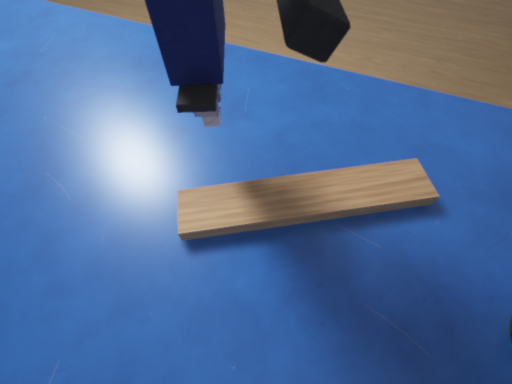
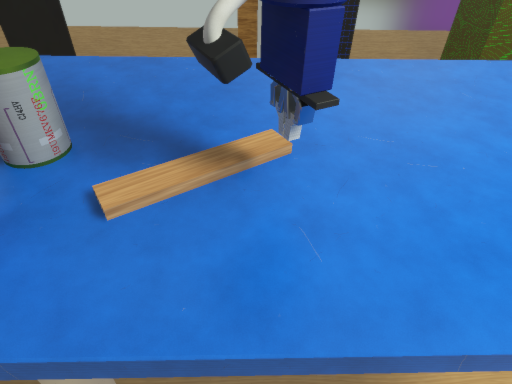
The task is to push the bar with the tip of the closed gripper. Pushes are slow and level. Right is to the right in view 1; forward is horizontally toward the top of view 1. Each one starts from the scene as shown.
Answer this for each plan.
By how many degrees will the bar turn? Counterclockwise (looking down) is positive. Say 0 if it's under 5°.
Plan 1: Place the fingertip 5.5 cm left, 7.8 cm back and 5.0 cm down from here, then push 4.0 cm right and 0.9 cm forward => 0
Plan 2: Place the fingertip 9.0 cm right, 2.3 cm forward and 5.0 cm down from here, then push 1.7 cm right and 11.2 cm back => -36
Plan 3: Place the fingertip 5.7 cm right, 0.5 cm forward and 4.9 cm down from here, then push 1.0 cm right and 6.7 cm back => 20
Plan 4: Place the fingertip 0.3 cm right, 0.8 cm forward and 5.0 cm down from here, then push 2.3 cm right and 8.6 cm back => 24
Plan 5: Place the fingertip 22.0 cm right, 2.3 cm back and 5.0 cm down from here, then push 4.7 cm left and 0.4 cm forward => 0
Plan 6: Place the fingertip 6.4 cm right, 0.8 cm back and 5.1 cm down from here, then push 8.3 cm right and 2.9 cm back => -13
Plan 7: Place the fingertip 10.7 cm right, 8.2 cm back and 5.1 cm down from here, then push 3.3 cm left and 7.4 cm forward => 32
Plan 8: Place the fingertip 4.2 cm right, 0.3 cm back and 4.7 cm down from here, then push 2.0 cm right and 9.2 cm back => 36
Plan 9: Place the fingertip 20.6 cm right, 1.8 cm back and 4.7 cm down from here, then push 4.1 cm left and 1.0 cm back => 0
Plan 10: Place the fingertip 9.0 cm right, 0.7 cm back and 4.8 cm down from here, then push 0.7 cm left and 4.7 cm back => -12
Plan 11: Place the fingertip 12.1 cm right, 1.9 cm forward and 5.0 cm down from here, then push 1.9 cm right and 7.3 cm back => -21
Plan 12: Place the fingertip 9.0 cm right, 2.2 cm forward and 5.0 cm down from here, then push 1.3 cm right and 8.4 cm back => -24
